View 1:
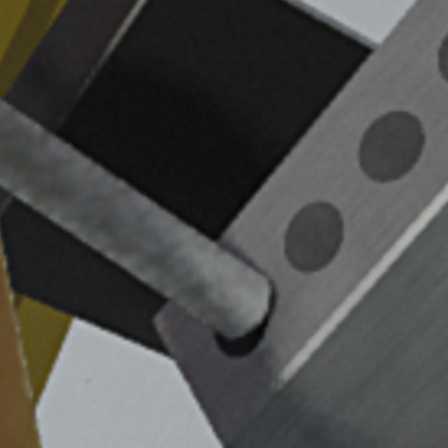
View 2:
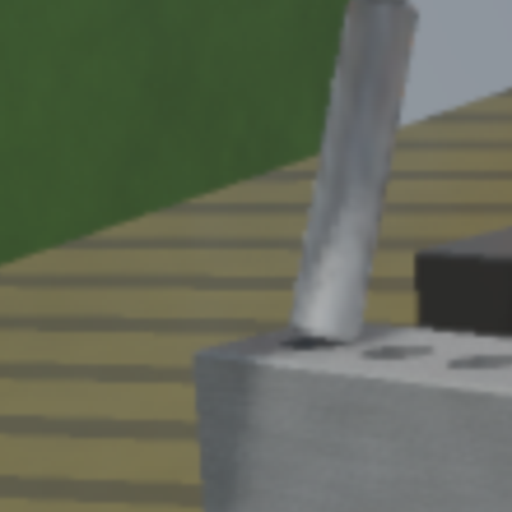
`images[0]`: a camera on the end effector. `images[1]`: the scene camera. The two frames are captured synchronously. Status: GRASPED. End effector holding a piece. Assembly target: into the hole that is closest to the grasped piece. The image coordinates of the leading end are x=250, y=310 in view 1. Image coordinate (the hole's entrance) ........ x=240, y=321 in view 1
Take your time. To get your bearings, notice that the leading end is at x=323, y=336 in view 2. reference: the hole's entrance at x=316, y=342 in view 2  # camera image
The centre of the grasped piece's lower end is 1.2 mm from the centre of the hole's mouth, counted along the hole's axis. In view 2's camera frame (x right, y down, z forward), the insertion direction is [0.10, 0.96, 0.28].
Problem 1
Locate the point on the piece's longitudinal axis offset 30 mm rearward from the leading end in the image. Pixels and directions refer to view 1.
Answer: x=58, y=181
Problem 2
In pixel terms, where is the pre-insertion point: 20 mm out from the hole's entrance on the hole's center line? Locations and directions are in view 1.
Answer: x=121, y=268
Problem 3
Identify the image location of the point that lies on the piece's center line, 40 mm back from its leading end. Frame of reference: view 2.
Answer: x=379, y=30
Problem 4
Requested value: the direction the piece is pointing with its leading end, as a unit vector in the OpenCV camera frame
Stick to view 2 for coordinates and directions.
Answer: [-0.16, 0.98, 0.14]
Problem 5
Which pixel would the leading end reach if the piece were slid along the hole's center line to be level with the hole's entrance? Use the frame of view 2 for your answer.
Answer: x=323, y=345
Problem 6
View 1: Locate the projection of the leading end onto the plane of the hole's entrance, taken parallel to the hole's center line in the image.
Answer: x=257, y=313
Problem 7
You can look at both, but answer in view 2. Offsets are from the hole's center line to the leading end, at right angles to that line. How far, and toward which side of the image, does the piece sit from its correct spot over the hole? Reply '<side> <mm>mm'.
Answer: right 0.9mm
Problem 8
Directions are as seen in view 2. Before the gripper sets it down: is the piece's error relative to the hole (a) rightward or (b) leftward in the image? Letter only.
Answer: a
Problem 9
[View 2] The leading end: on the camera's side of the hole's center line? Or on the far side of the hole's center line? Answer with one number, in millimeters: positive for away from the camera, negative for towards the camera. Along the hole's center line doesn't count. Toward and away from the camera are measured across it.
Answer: -2.8
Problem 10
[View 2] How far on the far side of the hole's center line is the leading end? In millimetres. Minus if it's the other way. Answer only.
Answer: -2.8
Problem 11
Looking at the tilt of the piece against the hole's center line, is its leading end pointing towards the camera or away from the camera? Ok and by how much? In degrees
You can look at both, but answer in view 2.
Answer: towards, 10°
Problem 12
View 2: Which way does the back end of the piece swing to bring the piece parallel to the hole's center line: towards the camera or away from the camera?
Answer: towards
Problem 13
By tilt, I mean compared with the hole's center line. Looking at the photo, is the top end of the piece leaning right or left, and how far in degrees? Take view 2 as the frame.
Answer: Right, 14°
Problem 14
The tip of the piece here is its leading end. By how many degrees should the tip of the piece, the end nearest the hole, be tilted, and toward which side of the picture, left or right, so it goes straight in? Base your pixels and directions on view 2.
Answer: 14° to the right
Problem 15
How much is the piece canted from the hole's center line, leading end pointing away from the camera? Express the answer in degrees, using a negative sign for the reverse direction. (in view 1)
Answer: -14
